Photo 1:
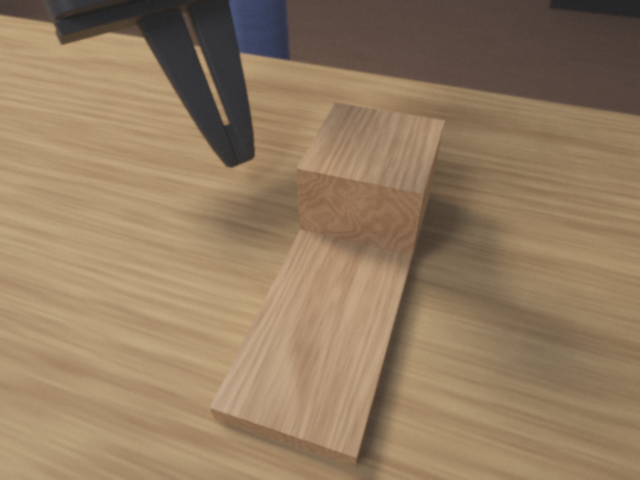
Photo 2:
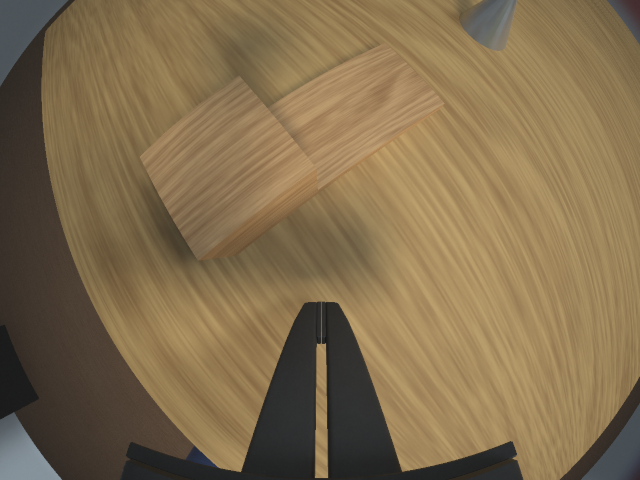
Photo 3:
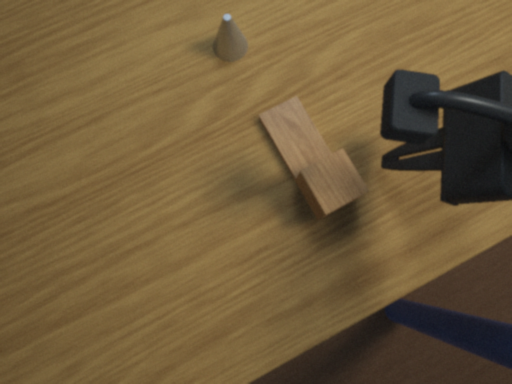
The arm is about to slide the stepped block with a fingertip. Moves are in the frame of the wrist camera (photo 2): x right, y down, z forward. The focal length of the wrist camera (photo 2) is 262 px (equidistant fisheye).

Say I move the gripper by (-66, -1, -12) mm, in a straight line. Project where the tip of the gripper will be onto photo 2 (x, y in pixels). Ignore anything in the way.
(185, 303)

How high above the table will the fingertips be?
28 mm

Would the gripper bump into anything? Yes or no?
No
